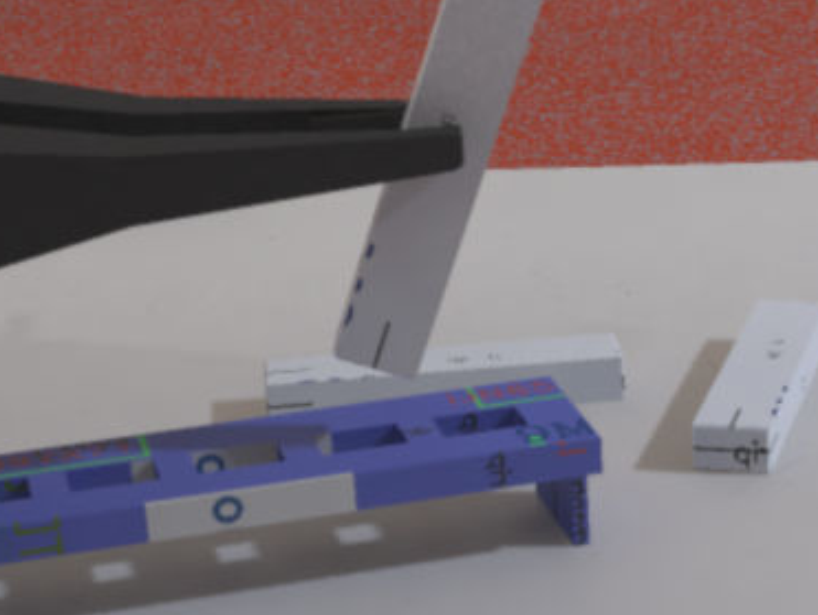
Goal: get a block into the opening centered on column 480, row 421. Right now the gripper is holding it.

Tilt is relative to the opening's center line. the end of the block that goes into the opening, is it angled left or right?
left

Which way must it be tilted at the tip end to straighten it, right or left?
right

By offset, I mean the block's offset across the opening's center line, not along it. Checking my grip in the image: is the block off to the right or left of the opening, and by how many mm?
Left, 18.4 mm

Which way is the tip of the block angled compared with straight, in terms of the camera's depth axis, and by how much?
Away from the camera, 3°

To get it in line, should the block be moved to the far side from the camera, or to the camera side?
To the far side from the camera, 3.8 mm.

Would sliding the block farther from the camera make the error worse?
No

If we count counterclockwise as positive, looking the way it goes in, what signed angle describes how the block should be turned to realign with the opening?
13°
